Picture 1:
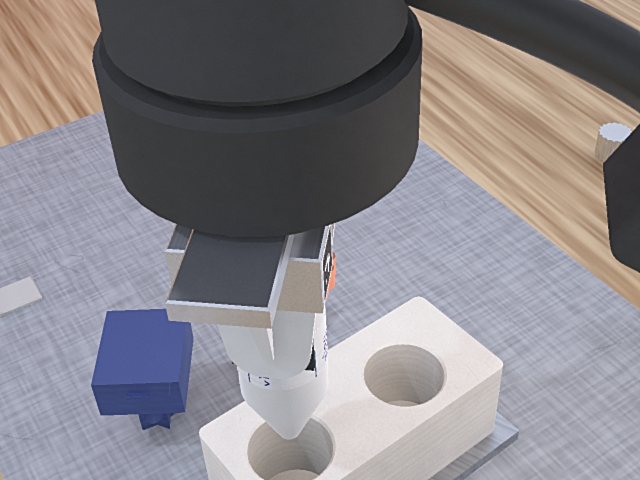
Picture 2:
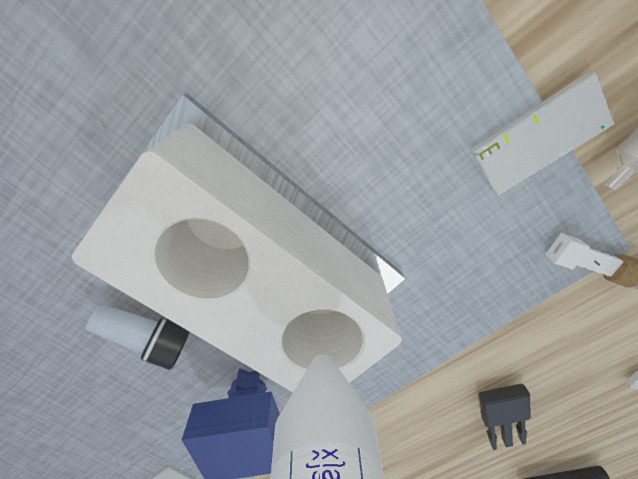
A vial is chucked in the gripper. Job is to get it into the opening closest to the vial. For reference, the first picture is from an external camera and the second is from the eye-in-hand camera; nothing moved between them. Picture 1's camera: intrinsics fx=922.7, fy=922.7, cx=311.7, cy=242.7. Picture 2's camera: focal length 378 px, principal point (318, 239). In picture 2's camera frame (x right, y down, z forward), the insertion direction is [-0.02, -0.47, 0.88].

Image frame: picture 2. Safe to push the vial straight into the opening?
Yes. It's lined up and straight, so slide it straight in.
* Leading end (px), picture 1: (289, 430)
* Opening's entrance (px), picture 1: (289, 447)
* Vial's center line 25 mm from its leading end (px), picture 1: (284, 381)
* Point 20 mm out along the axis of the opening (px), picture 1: (286, 409)
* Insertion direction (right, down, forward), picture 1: [0.04, 0.74, 0.67]
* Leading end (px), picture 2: (322, 361)
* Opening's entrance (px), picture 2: (322, 343)
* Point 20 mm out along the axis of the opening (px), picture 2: (324, 390)
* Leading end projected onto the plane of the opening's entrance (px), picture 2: (321, 342)
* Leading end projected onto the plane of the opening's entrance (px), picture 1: (291, 446)
